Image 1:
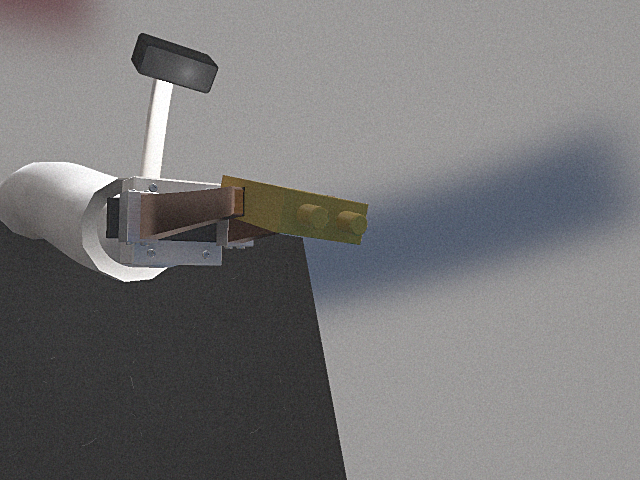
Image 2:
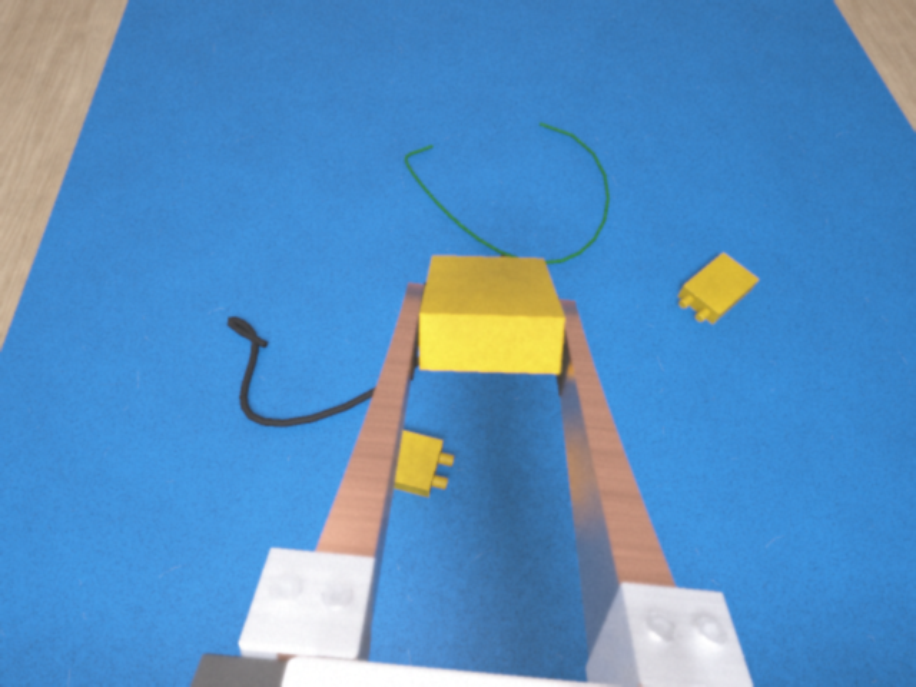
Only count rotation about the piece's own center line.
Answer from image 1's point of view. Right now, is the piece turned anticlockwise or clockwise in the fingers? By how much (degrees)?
Clockwise, 5 degrees

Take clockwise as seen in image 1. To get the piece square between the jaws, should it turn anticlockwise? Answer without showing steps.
Yes

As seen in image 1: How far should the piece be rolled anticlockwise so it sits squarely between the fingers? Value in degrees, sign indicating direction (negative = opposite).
5
